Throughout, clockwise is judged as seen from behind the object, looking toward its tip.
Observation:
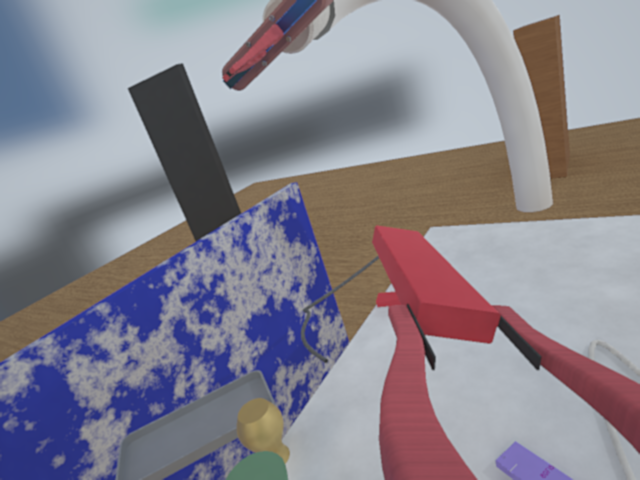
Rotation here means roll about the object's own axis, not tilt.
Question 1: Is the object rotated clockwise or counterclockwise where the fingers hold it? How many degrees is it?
clockwise, 8.4°
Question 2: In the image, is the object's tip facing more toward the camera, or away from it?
away
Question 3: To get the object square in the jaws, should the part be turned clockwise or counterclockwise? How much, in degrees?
counterclockwise, 8.4°
